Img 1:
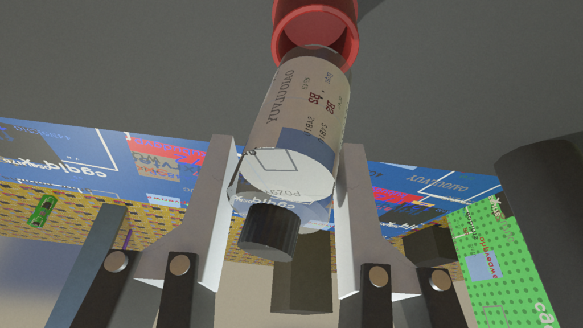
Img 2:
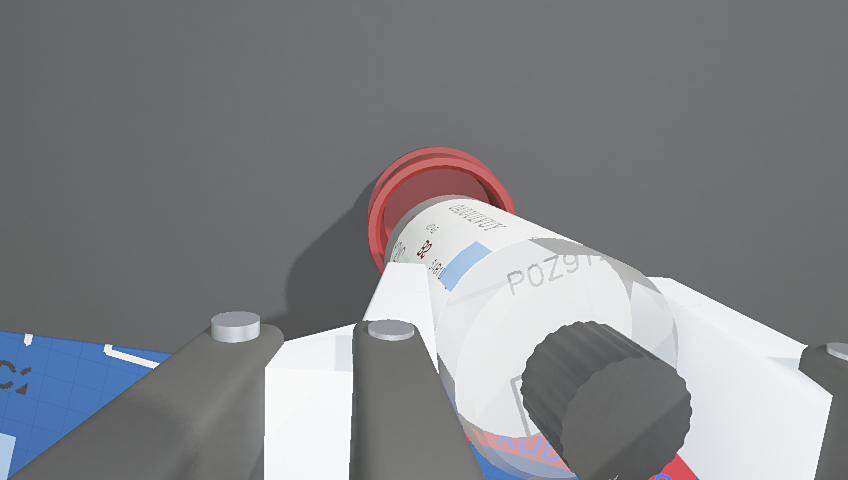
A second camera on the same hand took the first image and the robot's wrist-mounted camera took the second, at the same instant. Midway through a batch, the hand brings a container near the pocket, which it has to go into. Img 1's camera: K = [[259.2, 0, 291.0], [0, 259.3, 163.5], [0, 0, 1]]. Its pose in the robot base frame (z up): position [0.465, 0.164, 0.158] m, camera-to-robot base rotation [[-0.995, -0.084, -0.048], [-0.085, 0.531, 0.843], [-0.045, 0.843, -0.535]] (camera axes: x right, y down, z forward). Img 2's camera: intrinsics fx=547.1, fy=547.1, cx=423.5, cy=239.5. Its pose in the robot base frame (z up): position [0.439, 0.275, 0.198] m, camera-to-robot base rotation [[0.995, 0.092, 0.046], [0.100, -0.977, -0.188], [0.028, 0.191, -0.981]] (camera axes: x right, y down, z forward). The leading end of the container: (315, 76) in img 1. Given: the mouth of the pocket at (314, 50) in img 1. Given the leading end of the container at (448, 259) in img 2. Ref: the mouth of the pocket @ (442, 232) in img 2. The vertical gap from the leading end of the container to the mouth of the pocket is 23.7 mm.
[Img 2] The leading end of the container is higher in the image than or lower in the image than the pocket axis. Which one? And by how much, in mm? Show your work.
Leading end at (448, 259), pocket at (442, 232)
Gap along the axis ≈ 23.7 mm
Pushed straight in, it lands at (442, 241)
Its miss has a component of 8.7 px toward the bottom of the picture
Scale that way ≈ 3.23 px/mm
Offset = 8.7 / 3.23 = 2.7 mm
Answer: 2.7 mm lower
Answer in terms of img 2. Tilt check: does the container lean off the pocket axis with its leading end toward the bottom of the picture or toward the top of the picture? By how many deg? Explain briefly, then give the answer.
Leading end at (448, 259)
50 mm back along its center line: (521, 327)
If it were straight, that would be at (469, 324)
The difference has a component of 4.3 px toward the bottom of the picture
At about 5.5 px/mm, that's 4.3 / 5.5 = 0.8 mm
Its rear end leans asin(0.8 / 50) = 1° that way, so its leading end points toward the top of the picture
Answer: 1° up
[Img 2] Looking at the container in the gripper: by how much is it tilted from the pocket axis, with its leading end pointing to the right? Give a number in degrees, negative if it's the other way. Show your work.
Leading end at (448, 259)
50 mm back along its center line: (521, 327)
If it were straight, that would be at (469, 324)
The difference has a component of 53.6 px to the right
At about 5.75 px/mm, that's 53.6 / 5.75 = 9.3 mm
Its rear end leans asin(9.3 / 50) = 11° that way, so its leading end points to the left
Answer: -11
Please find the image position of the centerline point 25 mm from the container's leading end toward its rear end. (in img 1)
(304, 114)
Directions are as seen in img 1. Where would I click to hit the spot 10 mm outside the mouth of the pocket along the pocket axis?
(314, 62)
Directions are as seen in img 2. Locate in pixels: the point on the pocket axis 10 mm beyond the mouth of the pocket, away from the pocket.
(445, 239)
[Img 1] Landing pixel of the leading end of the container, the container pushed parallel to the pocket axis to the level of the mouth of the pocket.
(314, 45)
